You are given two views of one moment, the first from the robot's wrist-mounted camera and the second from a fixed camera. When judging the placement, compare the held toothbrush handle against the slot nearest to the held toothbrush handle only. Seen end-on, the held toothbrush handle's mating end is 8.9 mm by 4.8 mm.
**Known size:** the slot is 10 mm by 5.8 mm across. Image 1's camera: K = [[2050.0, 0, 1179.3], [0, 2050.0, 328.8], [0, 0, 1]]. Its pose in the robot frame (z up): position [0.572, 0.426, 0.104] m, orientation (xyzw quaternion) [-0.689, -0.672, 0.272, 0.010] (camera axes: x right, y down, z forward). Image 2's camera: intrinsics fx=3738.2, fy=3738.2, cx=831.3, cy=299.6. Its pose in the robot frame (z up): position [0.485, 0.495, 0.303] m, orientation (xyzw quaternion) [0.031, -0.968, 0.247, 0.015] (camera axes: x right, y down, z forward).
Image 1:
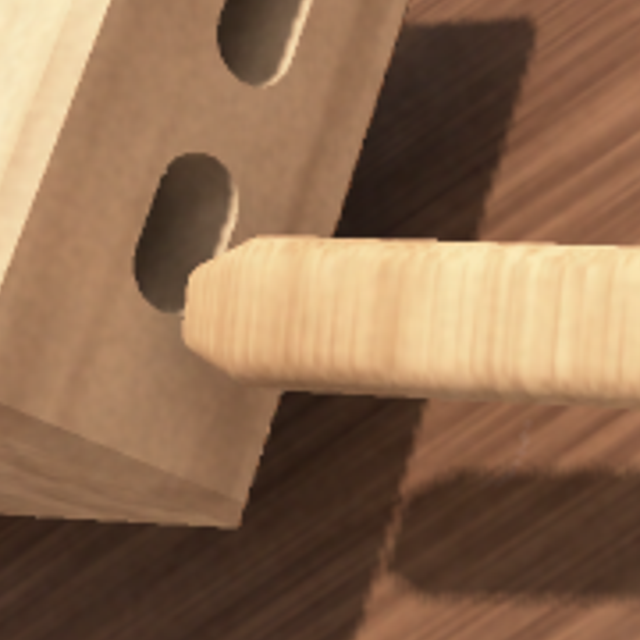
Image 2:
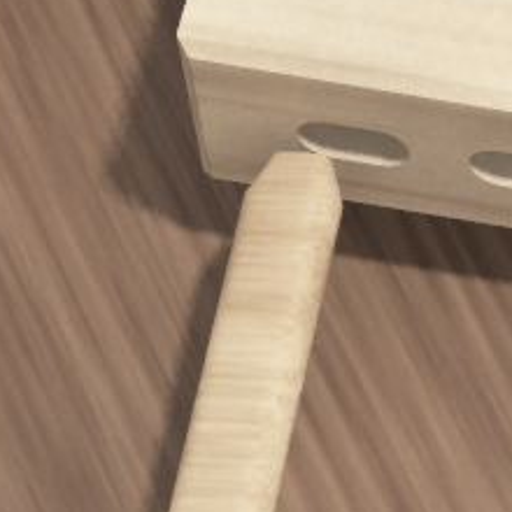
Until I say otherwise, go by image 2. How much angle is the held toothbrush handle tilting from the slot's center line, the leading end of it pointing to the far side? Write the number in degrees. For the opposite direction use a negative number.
-6
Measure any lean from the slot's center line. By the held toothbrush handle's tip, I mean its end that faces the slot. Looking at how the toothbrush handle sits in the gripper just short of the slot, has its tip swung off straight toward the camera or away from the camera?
Its tip has swung 6° toward the camera.
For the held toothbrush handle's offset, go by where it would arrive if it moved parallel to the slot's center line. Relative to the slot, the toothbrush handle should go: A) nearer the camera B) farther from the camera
A
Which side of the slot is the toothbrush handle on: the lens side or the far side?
the far side
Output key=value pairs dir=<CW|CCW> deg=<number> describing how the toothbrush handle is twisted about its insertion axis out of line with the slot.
dir=CCW deg=16
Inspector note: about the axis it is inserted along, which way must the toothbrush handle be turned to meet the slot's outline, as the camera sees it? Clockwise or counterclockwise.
clockwise
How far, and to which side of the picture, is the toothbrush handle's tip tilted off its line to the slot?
2° to the left
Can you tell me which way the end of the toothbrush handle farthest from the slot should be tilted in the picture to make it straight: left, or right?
Left
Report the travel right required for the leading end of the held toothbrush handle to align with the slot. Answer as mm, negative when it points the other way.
4
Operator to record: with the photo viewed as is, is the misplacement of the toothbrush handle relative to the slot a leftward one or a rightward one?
Leftward
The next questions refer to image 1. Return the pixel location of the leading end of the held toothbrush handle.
(203, 309)
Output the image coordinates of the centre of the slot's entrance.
(187, 233)
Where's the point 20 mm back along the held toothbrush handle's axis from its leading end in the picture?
(496, 322)
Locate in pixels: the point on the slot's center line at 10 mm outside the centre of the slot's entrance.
(315, 230)
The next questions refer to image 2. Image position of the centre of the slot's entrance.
(353, 144)
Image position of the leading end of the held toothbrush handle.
(303, 159)
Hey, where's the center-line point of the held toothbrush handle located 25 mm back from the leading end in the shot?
(241, 426)
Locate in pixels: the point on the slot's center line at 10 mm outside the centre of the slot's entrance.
(326, 243)
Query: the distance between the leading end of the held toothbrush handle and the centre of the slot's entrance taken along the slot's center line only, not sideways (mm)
1 mm
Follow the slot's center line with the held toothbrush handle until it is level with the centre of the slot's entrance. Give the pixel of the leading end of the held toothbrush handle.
(307, 145)
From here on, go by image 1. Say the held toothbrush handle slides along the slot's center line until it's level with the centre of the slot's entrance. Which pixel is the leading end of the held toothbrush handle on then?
(185, 309)
